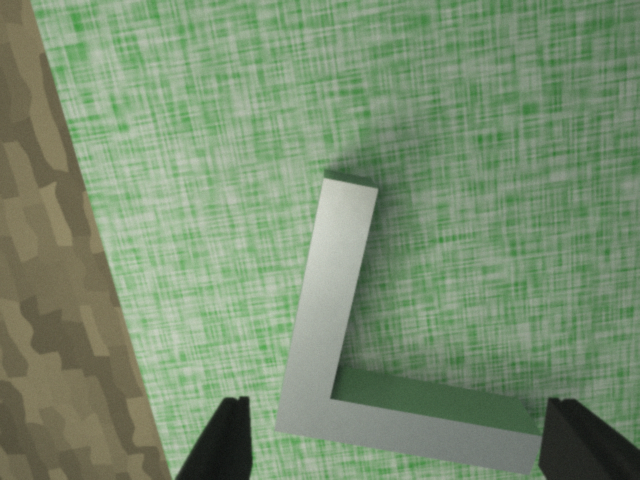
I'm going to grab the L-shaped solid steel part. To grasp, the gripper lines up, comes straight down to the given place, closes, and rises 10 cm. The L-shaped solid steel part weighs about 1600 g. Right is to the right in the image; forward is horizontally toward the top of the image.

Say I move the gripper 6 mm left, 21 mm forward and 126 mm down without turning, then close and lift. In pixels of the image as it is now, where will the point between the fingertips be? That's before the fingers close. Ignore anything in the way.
[346, 213]

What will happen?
It swings in the fingers, since they grip too far from its center of mass.
